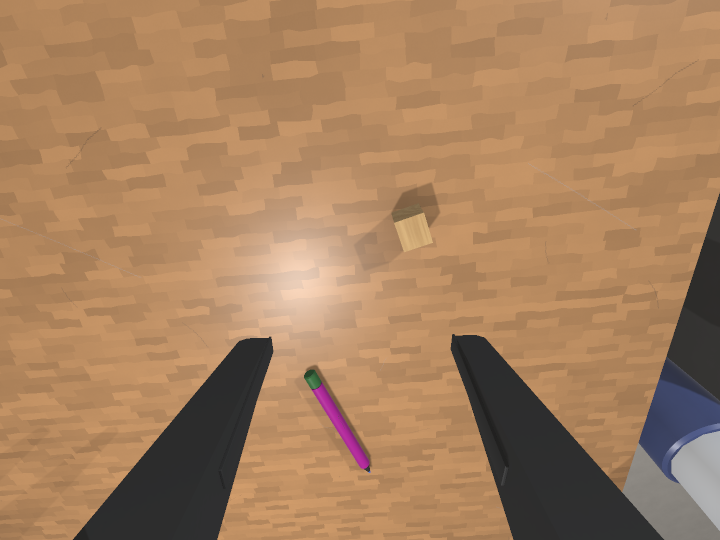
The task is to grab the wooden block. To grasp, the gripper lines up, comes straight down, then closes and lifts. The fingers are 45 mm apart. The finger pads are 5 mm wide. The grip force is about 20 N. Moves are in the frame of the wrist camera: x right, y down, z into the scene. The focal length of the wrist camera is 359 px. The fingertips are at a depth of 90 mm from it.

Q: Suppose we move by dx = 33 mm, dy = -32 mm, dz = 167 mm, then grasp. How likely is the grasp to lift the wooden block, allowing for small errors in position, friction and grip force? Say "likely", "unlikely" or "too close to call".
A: unlikely

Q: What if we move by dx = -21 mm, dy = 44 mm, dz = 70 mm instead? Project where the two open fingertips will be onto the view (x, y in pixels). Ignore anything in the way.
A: [264, 409] and [365, 407]
